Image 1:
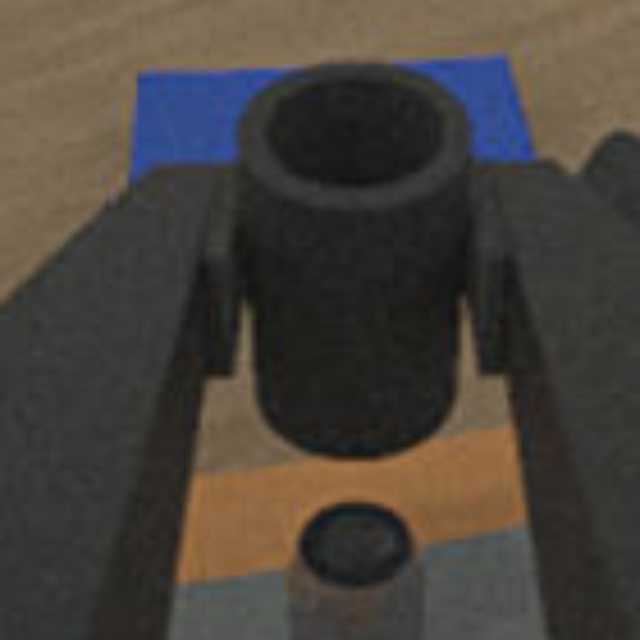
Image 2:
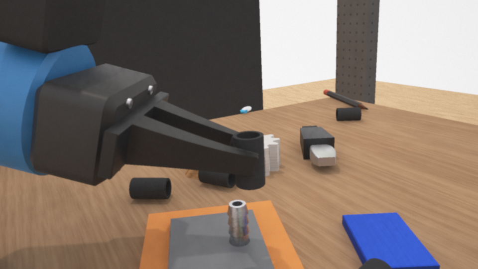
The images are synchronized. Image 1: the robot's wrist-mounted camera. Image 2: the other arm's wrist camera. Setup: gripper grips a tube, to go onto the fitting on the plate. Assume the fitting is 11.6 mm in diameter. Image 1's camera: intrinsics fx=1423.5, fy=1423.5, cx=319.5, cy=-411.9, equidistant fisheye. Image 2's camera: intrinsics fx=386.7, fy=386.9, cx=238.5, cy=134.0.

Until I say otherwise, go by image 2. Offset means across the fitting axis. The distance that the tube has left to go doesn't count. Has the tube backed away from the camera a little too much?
No
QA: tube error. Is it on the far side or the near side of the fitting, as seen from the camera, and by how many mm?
Near side, 1 mm
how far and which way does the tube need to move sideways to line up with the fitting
8 mm left
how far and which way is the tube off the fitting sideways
8 mm right
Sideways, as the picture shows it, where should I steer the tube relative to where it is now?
Further left
